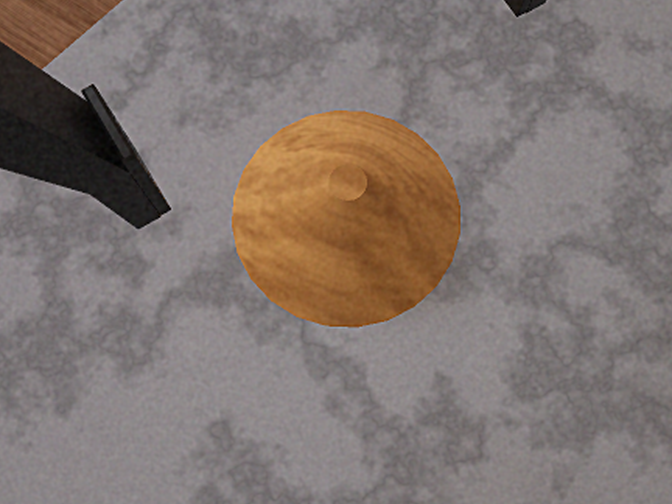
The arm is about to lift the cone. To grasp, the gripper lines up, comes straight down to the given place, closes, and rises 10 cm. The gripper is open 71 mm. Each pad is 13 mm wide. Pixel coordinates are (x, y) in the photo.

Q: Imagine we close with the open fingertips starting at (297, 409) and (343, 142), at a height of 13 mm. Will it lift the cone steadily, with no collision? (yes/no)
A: no
